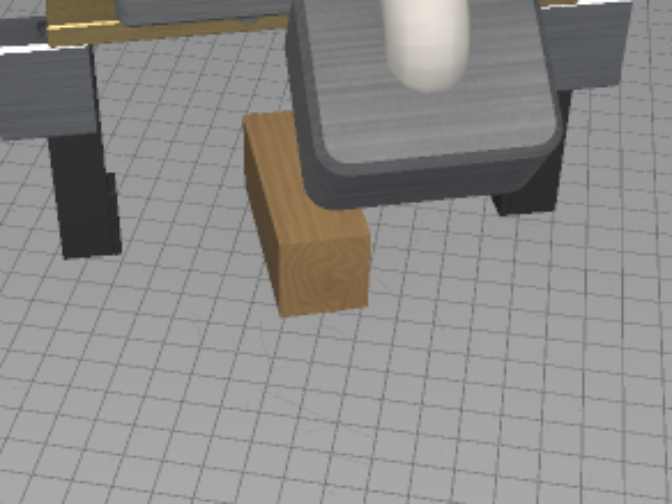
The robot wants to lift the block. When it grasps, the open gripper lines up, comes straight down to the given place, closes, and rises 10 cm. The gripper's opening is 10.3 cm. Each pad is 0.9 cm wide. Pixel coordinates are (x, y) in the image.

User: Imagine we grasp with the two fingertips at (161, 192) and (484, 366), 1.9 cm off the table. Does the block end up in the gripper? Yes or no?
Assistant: No
